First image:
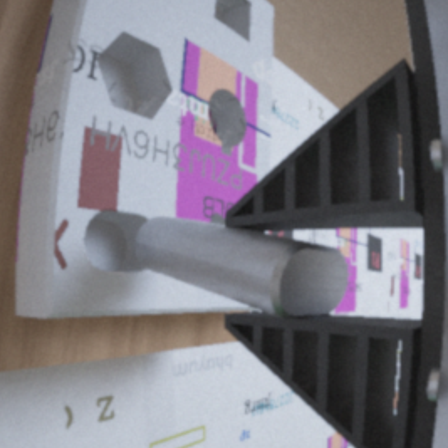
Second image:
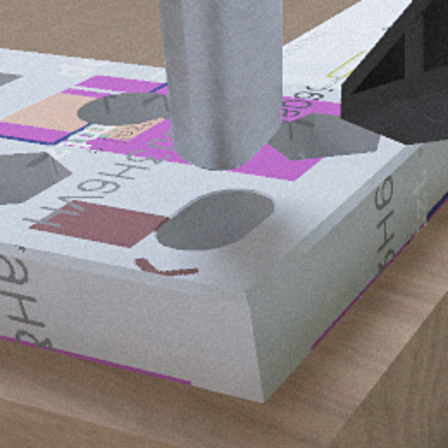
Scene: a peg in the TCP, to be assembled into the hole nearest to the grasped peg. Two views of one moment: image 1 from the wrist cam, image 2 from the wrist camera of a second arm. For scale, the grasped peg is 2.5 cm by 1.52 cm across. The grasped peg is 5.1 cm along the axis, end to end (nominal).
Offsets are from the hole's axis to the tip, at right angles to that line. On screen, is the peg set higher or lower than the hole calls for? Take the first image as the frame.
lower
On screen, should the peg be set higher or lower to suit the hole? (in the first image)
higher
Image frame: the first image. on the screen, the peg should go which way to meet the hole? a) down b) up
b
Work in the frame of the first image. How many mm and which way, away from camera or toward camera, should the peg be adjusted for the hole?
7 mm toward the camera.
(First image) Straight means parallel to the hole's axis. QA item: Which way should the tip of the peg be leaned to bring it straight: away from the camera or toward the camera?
The tip should be leaned 11° toward the camera.
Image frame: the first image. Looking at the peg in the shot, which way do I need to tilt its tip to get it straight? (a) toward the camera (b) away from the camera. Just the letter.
a
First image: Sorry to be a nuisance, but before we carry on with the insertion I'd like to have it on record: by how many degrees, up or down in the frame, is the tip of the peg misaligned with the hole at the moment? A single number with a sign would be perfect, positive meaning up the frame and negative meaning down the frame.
+11°
